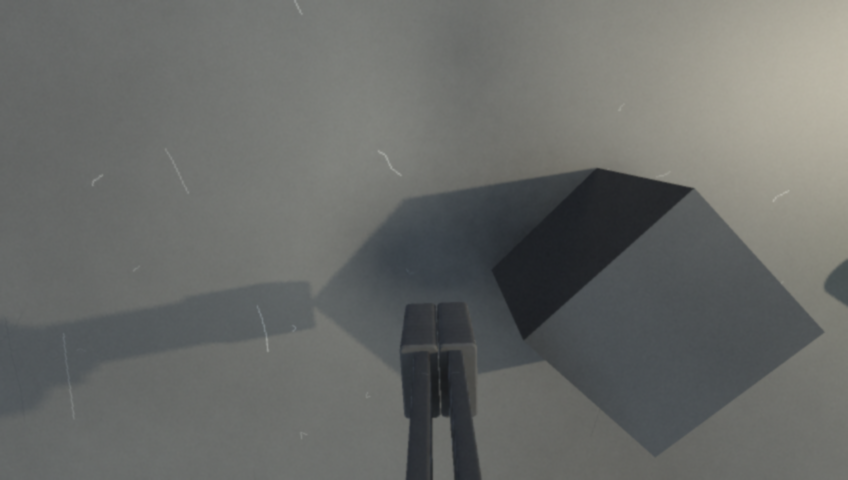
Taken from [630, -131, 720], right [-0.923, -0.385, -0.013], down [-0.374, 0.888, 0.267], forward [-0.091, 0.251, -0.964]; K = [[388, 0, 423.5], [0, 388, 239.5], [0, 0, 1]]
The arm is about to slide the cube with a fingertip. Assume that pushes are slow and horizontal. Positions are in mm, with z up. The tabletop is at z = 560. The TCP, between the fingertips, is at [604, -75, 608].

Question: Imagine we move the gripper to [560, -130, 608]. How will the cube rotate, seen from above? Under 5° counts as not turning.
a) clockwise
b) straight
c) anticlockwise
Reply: a

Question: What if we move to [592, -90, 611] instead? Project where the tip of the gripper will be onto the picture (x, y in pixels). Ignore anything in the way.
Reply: [491, 310]

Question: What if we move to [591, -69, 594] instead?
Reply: [461, 340]

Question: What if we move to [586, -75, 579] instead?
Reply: [475, 312]

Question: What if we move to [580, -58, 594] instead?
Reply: [478, 375]
